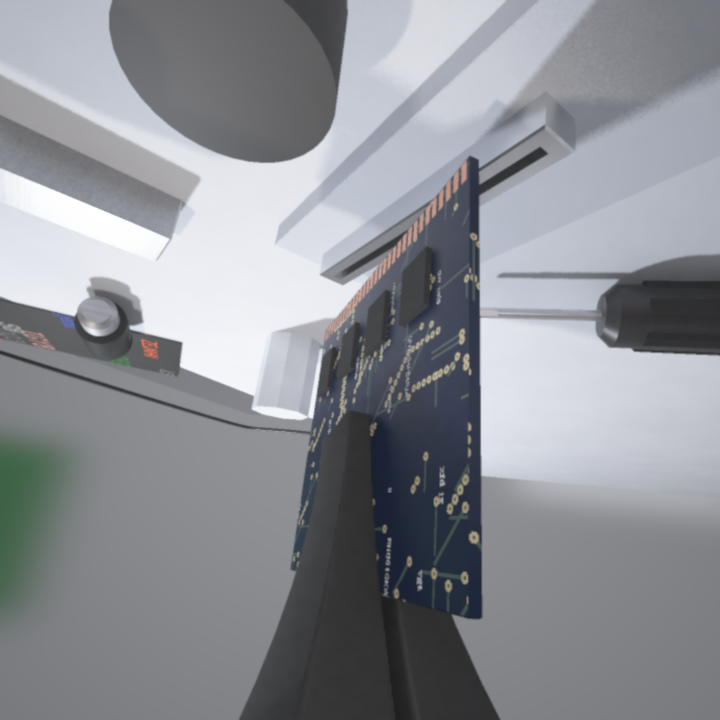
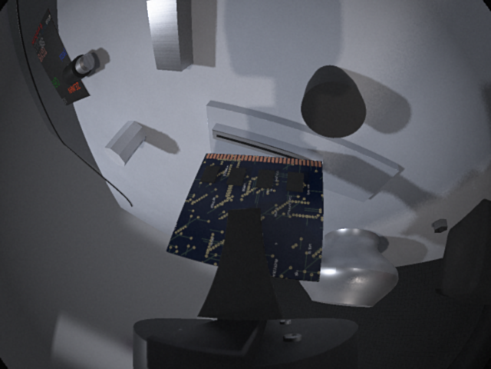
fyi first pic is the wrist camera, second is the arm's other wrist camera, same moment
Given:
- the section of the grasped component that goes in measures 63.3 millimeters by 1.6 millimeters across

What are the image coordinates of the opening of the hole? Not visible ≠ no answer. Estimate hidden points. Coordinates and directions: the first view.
(413, 230)
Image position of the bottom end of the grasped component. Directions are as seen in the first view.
(379, 269)
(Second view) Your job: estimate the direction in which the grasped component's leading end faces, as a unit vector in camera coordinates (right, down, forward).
[0.21, -0.81, 0.54]
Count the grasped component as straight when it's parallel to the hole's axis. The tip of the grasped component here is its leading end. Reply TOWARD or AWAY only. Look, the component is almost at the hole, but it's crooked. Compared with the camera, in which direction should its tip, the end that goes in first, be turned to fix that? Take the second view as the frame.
TOWARD
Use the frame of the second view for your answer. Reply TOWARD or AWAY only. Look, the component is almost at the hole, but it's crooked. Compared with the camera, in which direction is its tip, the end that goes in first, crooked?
AWAY
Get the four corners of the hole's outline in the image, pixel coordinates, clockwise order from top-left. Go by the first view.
(334, 275), (537, 147), (546, 155), (341, 279)
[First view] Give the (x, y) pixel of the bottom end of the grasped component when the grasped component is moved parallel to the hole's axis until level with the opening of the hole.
(387, 216)
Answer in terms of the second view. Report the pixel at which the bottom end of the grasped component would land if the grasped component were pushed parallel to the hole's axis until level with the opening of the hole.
(267, 140)
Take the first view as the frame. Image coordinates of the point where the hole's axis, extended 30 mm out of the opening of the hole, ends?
(398, 359)
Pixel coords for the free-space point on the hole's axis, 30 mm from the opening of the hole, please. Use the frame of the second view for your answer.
(250, 190)
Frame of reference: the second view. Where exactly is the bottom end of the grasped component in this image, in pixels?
(261, 156)
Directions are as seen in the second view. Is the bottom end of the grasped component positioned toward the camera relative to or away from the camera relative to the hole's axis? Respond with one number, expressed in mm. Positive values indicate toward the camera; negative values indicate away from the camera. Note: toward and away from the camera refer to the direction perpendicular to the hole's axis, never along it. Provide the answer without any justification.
7.3
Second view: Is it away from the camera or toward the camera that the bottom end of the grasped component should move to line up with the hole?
away
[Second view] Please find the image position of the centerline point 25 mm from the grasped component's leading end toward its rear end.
(252, 197)
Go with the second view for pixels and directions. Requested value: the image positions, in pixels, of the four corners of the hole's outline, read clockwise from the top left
(216, 134), (316, 164), (314, 166), (216, 137)
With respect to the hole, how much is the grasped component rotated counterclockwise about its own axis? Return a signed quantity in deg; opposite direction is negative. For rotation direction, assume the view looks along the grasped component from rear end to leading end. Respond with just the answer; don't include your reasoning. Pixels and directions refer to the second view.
13
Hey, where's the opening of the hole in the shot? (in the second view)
(265, 149)
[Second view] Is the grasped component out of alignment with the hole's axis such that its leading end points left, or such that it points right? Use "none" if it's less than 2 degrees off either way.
left
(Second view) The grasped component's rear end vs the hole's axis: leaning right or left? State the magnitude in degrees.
right, 6 degrees
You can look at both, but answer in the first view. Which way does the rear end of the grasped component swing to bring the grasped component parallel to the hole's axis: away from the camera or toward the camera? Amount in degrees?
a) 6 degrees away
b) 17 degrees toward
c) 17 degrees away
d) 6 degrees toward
a
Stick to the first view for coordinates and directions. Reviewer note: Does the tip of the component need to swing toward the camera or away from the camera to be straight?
The tip needs to swing 6° toward the camera.
